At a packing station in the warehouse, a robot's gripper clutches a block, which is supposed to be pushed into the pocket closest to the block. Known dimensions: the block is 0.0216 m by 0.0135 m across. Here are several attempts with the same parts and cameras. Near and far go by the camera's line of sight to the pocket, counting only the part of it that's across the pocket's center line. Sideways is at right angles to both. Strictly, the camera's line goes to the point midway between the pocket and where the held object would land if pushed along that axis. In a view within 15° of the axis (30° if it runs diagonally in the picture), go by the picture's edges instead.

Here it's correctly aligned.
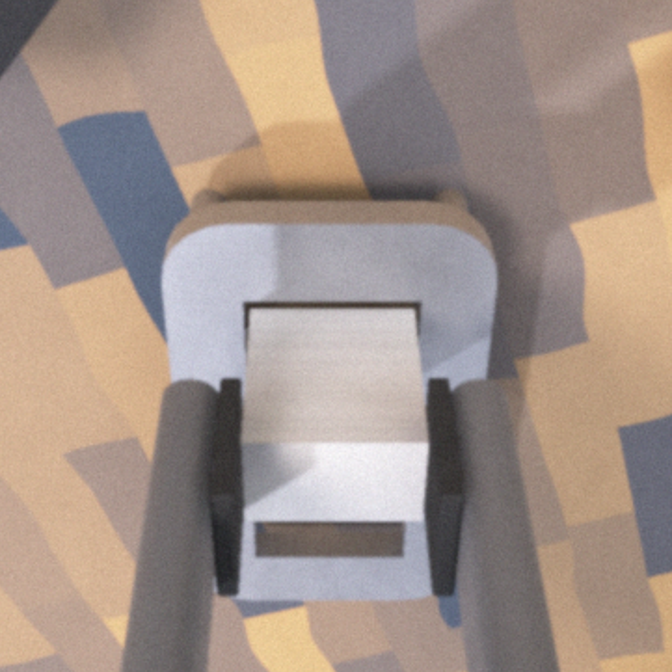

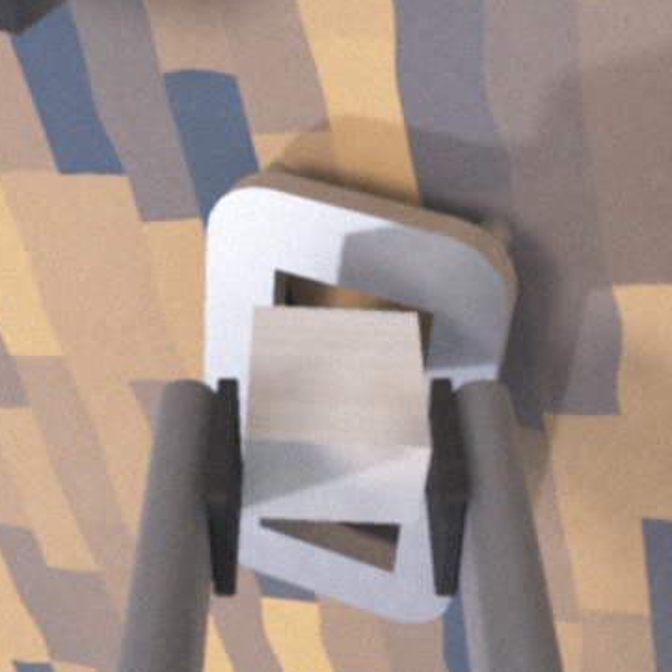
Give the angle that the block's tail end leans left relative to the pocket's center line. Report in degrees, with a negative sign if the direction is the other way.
-21

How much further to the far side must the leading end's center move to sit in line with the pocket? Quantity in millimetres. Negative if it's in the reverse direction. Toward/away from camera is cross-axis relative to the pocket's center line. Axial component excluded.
3

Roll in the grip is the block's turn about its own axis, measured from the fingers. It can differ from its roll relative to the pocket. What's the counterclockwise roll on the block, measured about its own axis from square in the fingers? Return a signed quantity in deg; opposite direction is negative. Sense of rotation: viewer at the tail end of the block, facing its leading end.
-4
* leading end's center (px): (331, 347)
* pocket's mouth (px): (348, 334)

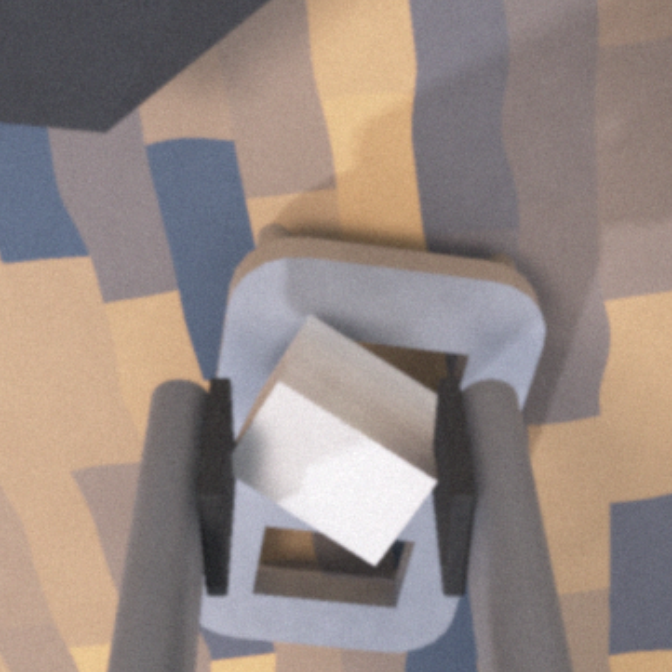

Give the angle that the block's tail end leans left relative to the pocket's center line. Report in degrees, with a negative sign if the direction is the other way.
8

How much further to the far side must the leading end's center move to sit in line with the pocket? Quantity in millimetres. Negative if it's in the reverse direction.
3

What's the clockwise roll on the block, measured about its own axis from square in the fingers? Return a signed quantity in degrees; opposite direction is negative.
31

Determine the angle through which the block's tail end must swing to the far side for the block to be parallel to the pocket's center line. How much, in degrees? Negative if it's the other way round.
18
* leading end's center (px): (351, 395)
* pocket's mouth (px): (375, 387)

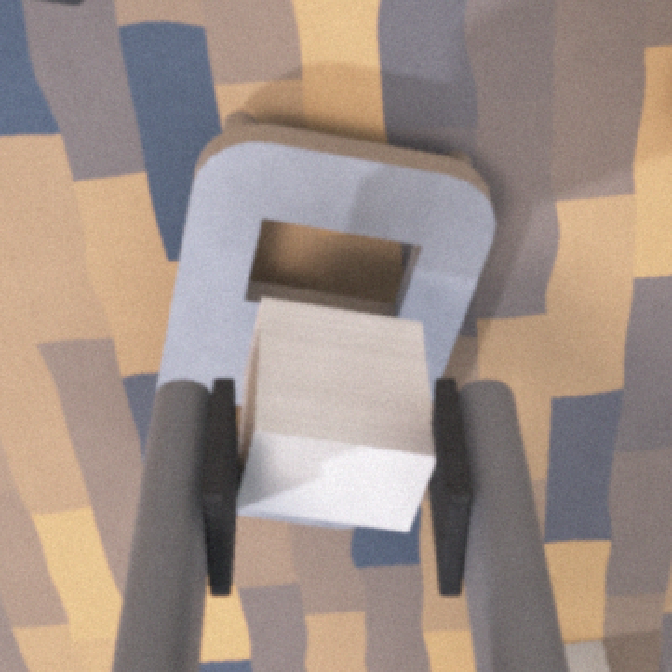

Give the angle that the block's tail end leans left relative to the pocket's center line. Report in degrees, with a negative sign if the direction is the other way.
0

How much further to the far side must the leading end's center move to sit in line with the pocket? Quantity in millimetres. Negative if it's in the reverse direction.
0

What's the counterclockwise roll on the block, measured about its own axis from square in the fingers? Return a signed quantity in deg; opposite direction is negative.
-12

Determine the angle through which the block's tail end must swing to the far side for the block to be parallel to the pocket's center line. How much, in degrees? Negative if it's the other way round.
0
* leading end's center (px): (331, 347)
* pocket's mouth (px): (331, 273)
